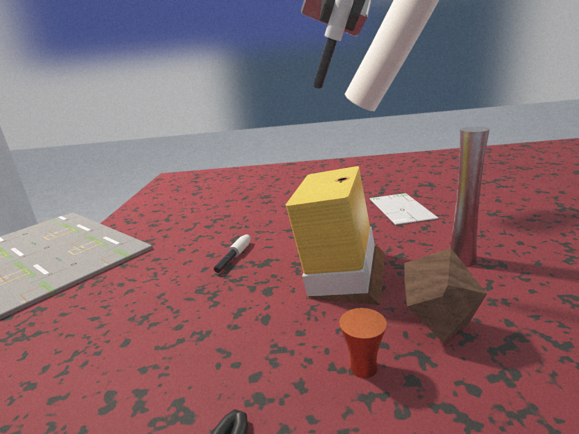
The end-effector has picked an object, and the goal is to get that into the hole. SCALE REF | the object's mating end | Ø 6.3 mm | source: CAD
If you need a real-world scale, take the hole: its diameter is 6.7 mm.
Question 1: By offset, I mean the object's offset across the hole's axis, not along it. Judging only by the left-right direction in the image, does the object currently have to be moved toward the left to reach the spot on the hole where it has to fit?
No
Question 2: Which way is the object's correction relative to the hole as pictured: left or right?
Right
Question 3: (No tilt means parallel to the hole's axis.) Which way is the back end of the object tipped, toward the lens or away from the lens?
Toward the lens
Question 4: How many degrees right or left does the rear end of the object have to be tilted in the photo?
30.2° left.
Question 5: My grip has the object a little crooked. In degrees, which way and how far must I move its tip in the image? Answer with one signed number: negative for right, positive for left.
-30.2°
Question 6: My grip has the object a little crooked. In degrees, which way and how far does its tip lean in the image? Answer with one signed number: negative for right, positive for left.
30.2°
